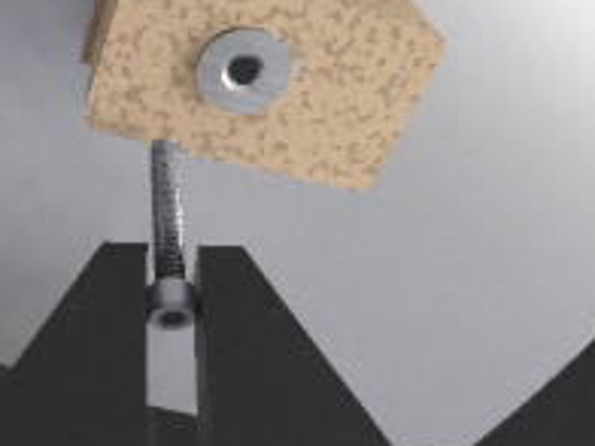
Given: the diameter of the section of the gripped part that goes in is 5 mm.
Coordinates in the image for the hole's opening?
[243, 73]

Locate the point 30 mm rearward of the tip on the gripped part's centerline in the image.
[169, 274]

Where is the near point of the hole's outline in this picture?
[242, 58]

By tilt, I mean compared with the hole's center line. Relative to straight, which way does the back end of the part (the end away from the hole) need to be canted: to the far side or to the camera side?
Camera side

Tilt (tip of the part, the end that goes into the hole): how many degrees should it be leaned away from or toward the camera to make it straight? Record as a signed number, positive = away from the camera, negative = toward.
6°

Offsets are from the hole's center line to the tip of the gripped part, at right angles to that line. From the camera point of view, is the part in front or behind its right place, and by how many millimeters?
Behind, 12.3 mm

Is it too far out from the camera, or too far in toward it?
Too far out from the camera, 12.3 mm.

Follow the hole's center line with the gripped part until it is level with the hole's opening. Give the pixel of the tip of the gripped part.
[162, 141]

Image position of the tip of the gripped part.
[162, 146]

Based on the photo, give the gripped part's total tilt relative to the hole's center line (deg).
6°
